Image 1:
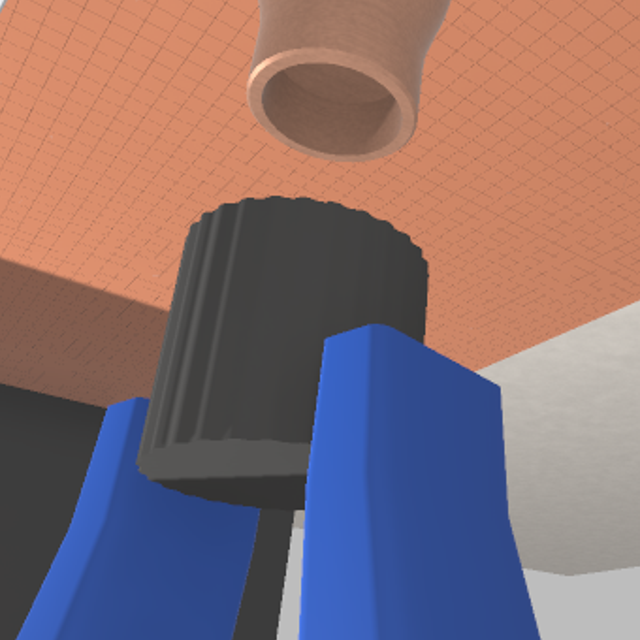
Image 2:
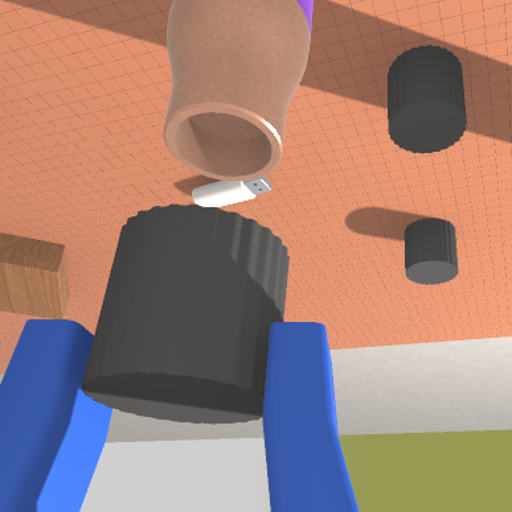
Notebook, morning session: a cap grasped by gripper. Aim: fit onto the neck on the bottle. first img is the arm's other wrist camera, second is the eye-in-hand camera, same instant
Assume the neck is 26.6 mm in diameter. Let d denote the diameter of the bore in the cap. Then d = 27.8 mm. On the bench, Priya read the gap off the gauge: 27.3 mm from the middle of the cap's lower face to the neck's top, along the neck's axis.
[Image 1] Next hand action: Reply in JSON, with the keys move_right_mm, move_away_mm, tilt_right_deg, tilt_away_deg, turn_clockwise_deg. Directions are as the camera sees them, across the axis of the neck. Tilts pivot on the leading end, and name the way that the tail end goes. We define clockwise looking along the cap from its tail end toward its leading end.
{"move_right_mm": -0.2, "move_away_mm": 0.0, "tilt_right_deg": -1, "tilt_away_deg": 0, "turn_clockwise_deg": 0}
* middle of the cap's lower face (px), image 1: (310, 263)
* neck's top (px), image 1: (332, 112)
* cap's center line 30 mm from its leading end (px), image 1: (281, 469)
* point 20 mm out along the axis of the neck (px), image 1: (315, 220)
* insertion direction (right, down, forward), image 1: [0.03, -0.90, 0.44]
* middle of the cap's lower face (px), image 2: (207, 251)
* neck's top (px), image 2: (223, 146)
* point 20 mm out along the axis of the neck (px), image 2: (212, 221)
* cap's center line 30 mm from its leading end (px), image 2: (182, 394)
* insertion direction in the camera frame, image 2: [0.03, -0.90, 0.44]
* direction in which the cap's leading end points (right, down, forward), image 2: [0.04, -0.89, 0.44]
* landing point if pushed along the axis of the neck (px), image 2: (223, 146)
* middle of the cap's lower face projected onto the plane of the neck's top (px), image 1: (334, 113)
